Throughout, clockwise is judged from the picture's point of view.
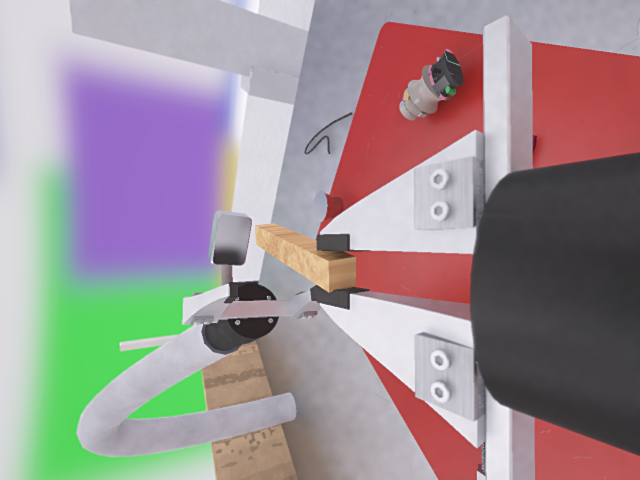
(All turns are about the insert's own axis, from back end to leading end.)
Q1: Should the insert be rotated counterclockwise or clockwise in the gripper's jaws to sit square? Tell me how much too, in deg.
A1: Clockwise, 6.9°
